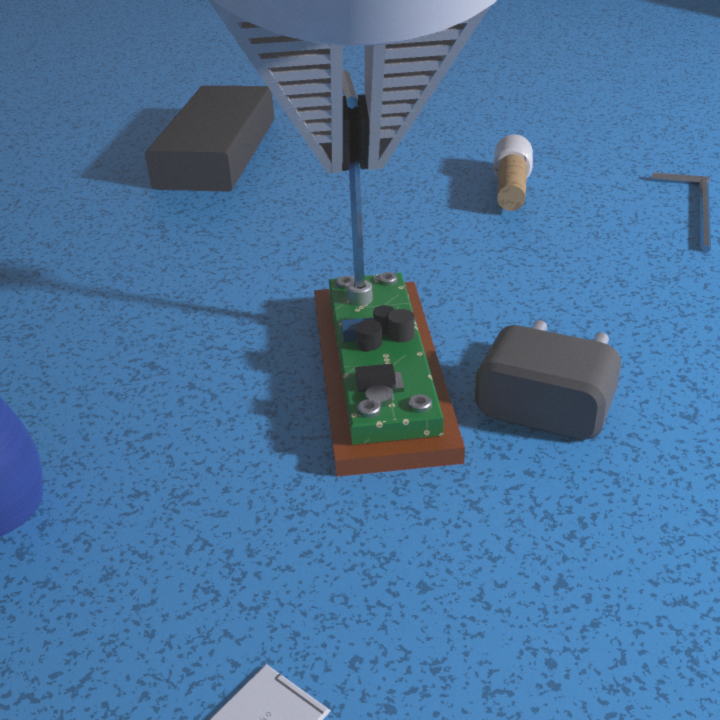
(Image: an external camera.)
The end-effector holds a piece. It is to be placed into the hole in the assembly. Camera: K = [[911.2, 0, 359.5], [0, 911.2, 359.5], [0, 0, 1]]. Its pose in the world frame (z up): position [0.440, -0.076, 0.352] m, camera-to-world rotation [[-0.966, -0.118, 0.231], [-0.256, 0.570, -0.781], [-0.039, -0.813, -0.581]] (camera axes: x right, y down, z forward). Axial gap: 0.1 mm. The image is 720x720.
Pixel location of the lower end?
(359, 284)
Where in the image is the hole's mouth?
(359, 285)
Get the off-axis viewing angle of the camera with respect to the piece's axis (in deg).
59°
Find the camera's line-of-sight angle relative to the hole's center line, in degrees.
59°
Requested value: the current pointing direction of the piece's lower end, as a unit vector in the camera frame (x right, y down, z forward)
[0.04, 0.81, 0.58]
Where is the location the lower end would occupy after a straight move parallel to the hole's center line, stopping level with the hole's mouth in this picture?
(359, 285)
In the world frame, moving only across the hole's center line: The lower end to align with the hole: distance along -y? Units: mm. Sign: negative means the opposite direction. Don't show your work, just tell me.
-0.1
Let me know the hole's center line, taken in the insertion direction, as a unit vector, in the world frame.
[0.00, 0.00, -1.00]
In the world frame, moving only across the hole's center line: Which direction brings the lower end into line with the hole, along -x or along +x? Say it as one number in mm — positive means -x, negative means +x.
0.1
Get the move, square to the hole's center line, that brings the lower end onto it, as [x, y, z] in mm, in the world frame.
[-0.1, 0.1, 0.0]
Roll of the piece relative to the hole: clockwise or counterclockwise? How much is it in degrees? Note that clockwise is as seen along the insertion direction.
Unclear from this view: probably between 9° clockwise and 32° counterclockwise. A closer look or another angle would help.
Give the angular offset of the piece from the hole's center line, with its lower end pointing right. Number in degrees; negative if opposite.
0
